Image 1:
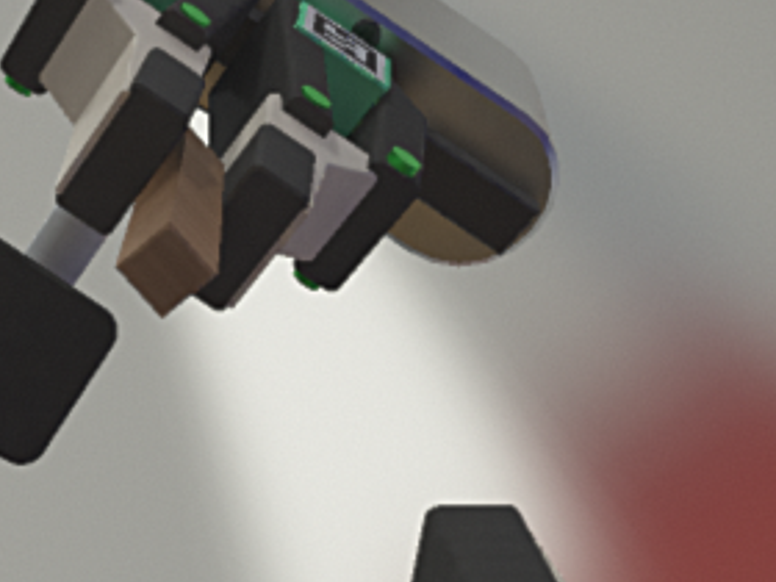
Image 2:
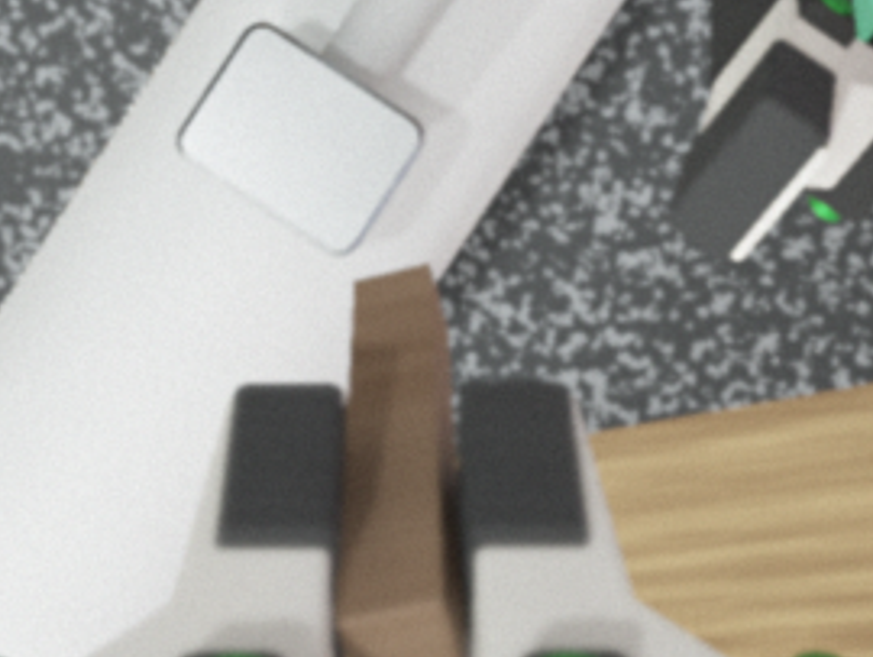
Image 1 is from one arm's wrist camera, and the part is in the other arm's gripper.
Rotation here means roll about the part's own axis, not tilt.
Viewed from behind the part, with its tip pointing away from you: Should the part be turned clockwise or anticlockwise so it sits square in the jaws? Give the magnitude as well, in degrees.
Clockwise, 14°
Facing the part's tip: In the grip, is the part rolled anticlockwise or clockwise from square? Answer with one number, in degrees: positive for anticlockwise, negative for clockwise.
-14
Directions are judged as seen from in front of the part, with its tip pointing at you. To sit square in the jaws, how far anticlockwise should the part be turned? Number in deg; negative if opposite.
14
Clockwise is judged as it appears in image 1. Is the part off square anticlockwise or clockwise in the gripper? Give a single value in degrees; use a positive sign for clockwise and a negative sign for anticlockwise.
14
